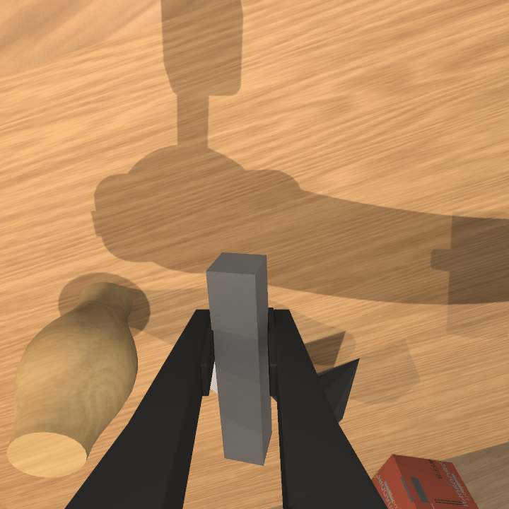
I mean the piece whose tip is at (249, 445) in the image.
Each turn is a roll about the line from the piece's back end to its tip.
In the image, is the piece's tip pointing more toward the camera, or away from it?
Away
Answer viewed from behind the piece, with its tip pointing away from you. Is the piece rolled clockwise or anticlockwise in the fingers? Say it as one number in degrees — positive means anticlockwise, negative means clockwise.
-14
